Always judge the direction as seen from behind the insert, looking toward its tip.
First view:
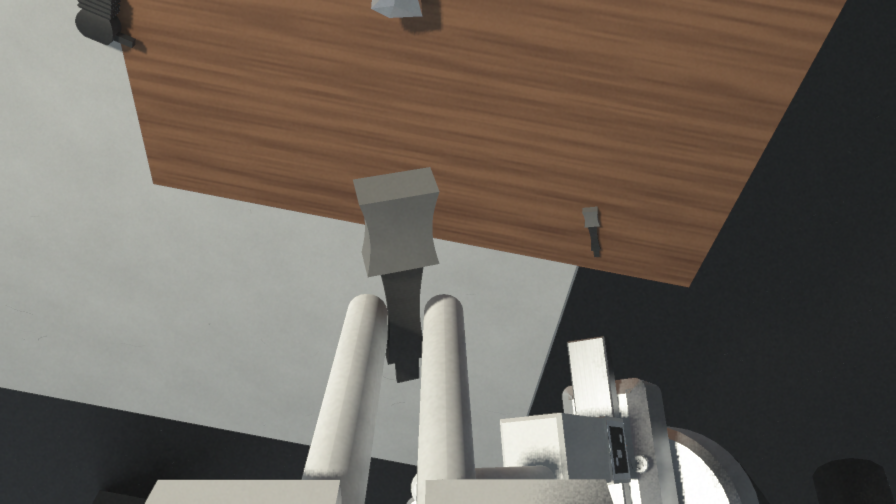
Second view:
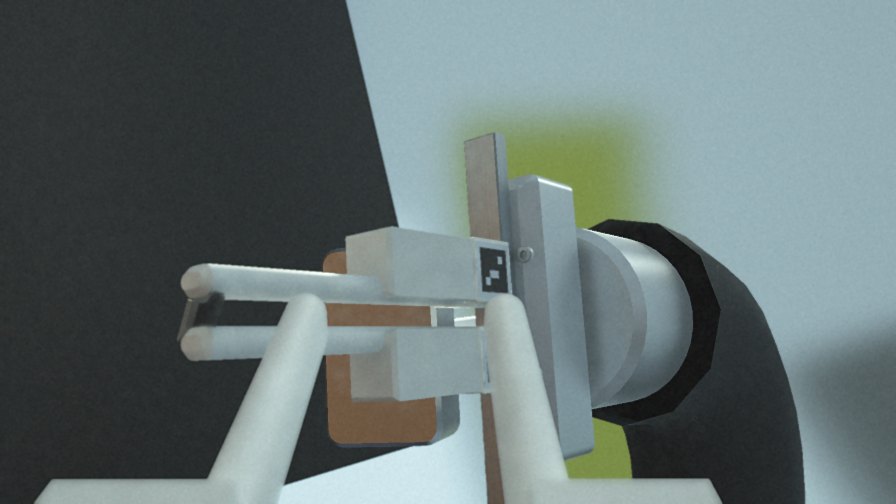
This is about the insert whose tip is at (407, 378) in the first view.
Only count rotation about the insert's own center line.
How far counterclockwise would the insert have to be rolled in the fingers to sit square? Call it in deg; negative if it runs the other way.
-14.2
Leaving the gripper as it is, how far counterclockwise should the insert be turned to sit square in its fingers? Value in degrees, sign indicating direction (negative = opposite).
-14.2
